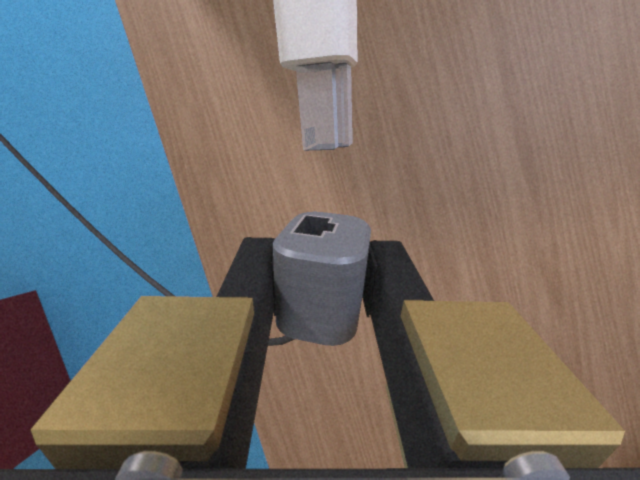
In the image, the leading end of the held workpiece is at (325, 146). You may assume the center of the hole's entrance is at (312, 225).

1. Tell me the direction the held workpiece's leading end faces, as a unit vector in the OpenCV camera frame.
[0.07, 0.91, 0.41]
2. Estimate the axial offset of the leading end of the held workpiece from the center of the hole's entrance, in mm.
20 mm
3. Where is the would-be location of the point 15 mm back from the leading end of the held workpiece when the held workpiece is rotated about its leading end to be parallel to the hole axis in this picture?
(329, 66)
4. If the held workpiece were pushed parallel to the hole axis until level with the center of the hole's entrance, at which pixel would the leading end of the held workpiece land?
(321, 232)
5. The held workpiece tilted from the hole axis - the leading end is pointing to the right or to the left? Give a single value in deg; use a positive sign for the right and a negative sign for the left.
6
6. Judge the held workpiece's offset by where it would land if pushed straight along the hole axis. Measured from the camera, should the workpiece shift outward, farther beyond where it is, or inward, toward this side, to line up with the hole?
Outward
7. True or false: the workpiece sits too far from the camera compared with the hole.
False
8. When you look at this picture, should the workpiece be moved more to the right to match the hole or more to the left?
left
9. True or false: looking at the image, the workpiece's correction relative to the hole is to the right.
False
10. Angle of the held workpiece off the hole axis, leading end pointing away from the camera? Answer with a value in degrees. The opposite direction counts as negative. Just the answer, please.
-2
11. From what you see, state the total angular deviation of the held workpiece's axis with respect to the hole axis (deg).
7°
